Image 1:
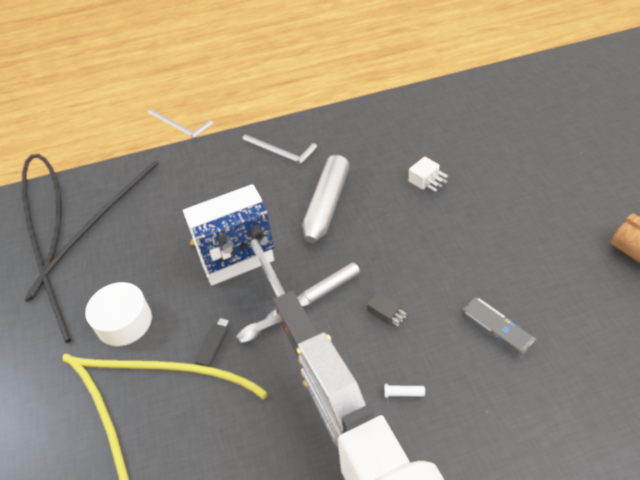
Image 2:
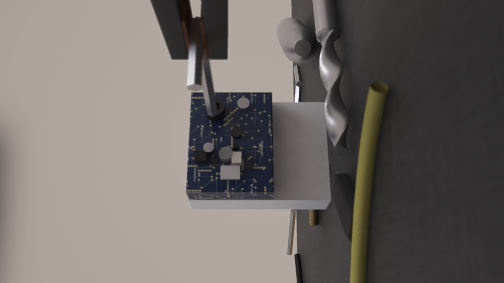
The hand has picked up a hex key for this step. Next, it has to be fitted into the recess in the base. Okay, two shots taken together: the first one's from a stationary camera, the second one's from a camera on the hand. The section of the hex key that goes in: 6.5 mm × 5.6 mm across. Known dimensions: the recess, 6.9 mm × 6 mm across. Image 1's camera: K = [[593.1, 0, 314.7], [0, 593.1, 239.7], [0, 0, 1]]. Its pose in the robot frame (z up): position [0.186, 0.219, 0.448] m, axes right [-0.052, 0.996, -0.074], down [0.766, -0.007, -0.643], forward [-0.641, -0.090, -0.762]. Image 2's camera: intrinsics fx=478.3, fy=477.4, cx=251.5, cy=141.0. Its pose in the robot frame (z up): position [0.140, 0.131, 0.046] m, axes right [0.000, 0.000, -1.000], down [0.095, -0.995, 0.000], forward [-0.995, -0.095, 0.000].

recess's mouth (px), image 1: (258, 236)
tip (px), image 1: (253, 241)
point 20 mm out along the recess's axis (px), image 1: (267, 252)
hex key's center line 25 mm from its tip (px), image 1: (264, 262)
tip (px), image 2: (212, 112)
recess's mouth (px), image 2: (214, 106)
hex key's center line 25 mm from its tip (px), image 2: (209, 91)
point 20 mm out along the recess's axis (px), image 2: (211, 89)
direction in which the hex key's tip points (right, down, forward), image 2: [0.00, 0.38, 0.93]
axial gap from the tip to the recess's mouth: 3.7 mm
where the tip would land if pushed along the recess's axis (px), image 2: (213, 115)
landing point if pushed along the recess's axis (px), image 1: (252, 238)
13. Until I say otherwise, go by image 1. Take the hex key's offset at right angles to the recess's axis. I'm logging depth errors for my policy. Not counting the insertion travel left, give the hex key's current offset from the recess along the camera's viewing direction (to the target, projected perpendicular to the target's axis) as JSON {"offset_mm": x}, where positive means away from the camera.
{"offset_mm": -1.5}
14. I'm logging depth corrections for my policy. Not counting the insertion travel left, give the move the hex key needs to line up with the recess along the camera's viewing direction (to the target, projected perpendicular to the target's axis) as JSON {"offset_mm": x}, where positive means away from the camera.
{"offset_mm": 1.5}
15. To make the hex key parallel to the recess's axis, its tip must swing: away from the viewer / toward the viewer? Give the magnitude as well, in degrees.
0°
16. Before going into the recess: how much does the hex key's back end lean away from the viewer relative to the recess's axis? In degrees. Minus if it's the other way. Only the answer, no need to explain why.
0
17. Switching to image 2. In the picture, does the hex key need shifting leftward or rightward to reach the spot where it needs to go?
It needs shifting rightward.
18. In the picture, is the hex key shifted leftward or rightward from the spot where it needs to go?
It's shifted leftward.
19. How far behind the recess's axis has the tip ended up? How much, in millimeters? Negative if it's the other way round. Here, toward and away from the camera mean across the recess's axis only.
-5.6
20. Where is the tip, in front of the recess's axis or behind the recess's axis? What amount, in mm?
5.6 mm in front
